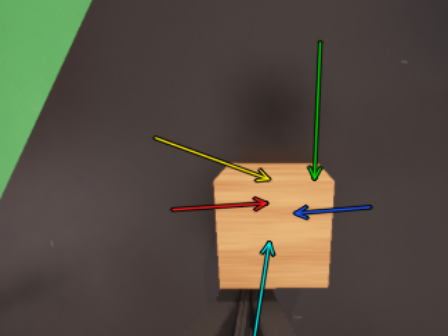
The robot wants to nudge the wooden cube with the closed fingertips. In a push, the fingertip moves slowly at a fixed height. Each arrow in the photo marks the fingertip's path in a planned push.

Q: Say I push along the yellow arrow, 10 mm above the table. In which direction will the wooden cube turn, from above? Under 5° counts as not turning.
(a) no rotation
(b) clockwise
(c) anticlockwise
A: b
